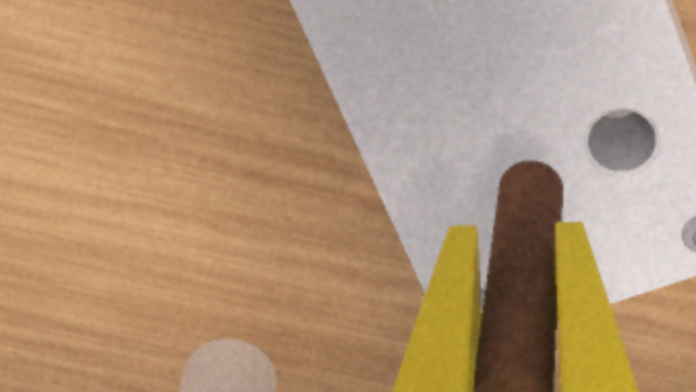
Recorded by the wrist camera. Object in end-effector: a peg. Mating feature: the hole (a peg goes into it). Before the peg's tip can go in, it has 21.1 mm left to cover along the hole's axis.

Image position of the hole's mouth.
x=622, y=143
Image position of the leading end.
x=531, y=189
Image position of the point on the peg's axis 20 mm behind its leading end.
x=522, y=287
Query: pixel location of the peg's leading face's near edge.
x=528, y=160
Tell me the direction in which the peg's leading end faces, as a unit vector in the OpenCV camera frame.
[0.02, -0.39, 0.92]
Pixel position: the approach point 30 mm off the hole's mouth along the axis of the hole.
x=638, y=273
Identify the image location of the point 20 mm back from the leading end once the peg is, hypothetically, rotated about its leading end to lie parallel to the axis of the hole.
x=532, y=289
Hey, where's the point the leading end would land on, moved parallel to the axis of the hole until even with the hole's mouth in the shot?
x=530, y=105
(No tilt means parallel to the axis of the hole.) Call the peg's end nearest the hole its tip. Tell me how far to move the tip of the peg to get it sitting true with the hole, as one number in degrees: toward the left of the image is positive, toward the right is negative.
3°
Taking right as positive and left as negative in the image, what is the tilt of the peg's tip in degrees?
3°
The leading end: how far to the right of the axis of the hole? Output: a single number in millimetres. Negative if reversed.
-10.3
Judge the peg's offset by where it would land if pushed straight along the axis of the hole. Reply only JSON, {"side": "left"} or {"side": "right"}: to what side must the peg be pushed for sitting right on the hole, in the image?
{"side": "right"}
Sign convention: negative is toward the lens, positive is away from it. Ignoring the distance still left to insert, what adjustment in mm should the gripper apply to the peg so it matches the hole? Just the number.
5.6
